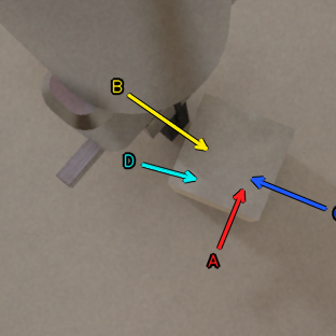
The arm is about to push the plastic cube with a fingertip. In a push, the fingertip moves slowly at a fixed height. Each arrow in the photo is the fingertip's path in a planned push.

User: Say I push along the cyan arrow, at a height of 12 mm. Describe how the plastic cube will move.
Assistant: It slides, and turns counterclockwise by about 10° (seen from above).
